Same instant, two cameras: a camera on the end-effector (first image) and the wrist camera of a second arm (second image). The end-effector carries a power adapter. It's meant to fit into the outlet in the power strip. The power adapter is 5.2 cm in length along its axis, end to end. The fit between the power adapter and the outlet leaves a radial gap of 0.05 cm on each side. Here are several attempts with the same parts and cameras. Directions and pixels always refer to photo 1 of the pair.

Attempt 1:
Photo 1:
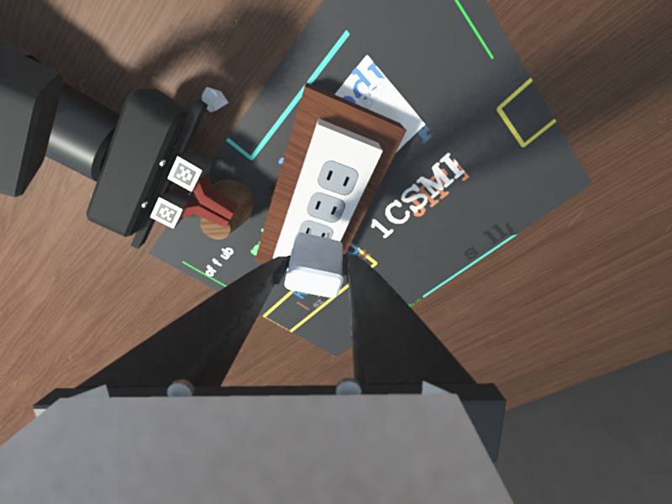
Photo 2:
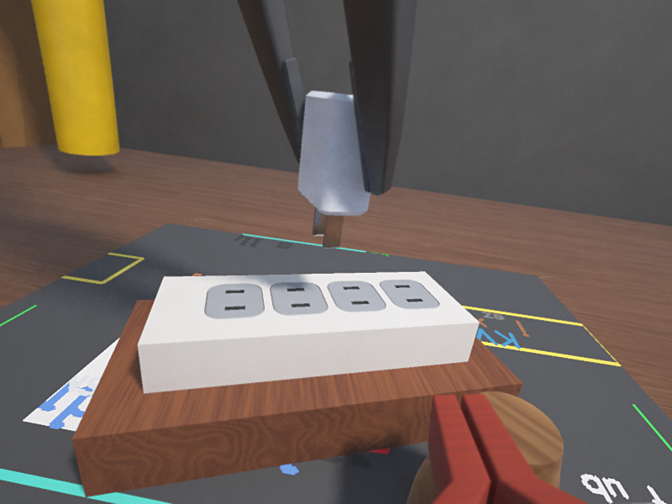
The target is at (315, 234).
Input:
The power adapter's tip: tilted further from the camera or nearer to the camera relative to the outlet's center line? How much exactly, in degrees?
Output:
1 degree nearer
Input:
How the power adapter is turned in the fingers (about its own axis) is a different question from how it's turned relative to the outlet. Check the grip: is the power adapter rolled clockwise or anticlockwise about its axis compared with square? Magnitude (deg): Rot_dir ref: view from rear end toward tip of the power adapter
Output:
17 degrees clockwise
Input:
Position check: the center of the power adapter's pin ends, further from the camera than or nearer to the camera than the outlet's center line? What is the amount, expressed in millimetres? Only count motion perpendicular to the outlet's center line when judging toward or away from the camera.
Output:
16.2 mm nearer
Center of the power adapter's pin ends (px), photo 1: (318, 234)
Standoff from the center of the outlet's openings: 25.5 mm

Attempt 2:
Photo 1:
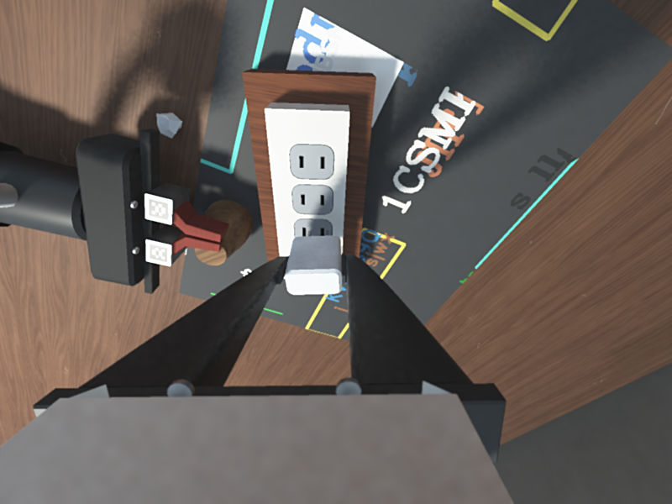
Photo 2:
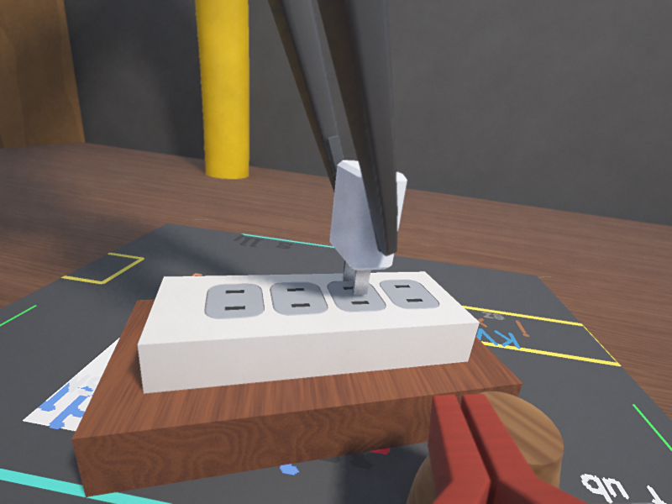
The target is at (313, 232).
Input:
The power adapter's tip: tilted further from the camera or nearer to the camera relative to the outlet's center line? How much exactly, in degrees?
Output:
0 degrees
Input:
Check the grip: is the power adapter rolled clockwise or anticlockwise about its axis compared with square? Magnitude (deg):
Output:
1 degree anticlockwise
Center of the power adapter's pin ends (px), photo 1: (318, 234)
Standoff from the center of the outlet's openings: 1.6 mm

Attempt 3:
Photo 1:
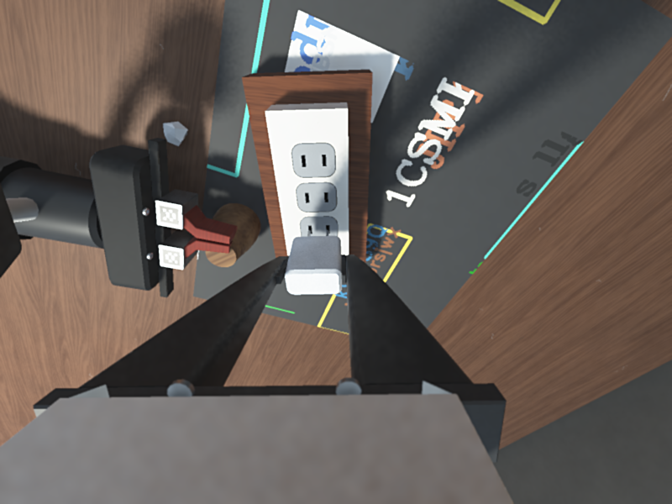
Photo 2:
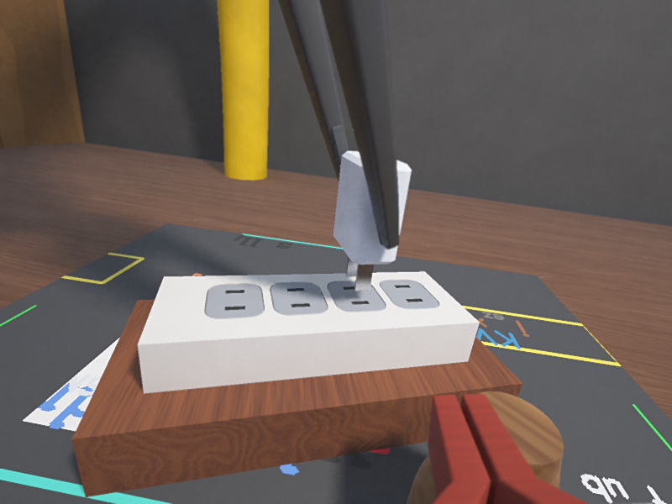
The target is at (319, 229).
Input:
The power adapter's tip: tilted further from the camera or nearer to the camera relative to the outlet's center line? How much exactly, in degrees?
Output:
0 degrees
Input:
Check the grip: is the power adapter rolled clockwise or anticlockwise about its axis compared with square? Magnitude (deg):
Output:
0 degrees
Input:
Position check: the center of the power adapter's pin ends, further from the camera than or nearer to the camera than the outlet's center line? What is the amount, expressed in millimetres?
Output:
0.0 mm
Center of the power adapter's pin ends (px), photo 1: (318, 234)
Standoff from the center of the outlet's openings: 5.8 mm

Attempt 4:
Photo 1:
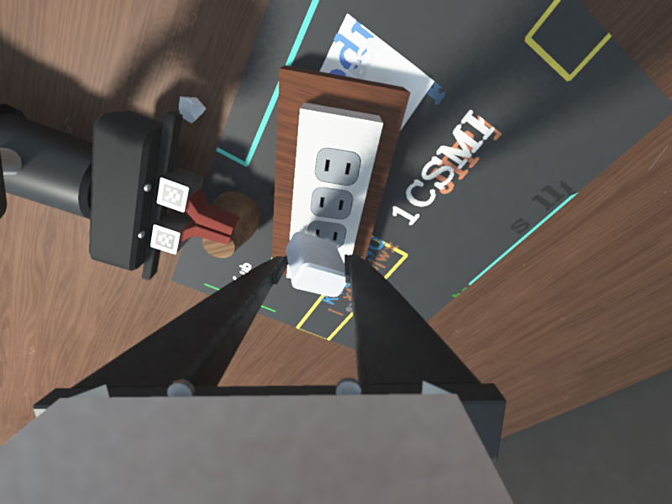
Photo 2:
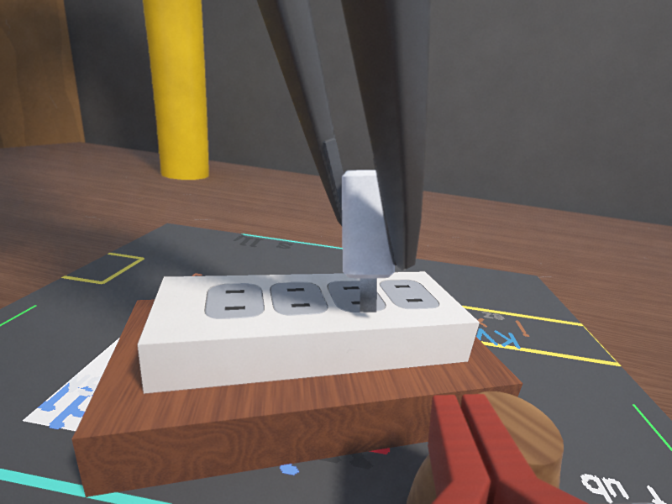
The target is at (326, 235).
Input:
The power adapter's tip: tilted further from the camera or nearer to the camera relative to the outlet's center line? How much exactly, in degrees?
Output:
3 degrees further
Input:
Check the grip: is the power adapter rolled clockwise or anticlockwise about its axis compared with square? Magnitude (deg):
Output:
31 degrees clockwise
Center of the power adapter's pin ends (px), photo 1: (307, 235)
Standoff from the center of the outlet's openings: 1.9 mm
